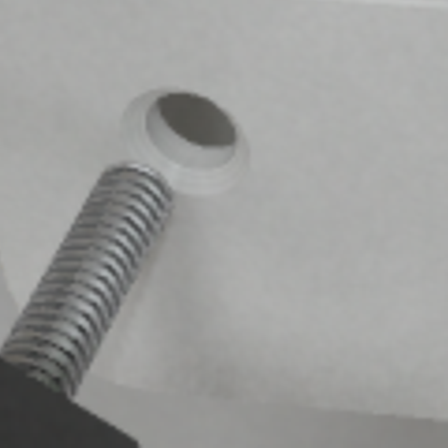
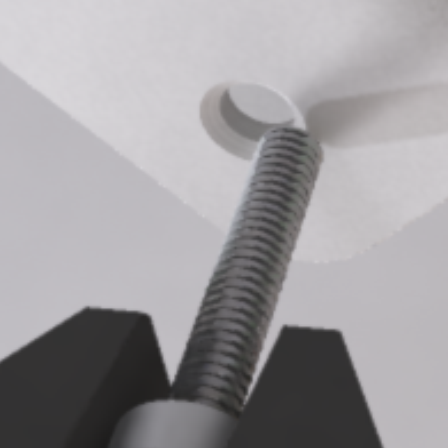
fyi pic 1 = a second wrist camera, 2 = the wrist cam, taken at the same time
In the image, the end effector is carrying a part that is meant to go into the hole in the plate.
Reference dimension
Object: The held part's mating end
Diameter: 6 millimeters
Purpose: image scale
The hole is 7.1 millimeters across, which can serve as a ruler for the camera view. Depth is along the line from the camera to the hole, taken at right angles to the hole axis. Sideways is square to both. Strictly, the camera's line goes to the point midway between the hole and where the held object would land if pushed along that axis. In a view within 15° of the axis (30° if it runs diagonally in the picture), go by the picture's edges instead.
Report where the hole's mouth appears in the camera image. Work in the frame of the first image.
(185, 143)
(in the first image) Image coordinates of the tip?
(138, 189)
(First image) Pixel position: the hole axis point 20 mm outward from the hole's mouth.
(95, 315)
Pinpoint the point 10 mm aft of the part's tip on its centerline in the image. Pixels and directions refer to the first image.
(90, 276)
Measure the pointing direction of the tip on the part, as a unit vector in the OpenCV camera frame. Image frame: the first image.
[0.17, -0.70, 0.70]
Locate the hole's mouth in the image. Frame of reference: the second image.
(253, 122)
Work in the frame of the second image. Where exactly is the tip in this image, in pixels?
(292, 148)
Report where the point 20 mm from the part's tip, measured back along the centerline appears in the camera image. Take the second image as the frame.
(241, 297)
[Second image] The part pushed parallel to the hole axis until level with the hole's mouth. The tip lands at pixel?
(299, 131)
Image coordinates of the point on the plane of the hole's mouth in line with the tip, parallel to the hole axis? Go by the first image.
(149, 169)
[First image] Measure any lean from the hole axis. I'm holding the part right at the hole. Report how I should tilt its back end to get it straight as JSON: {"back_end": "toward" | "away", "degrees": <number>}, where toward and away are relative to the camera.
{"back_end": "toward", "degrees": 2}
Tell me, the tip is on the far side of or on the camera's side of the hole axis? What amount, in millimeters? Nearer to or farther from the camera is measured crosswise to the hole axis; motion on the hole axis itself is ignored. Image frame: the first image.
4.1 mm to the far side
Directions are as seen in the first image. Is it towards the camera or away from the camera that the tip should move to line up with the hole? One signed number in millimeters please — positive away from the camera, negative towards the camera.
-4.1
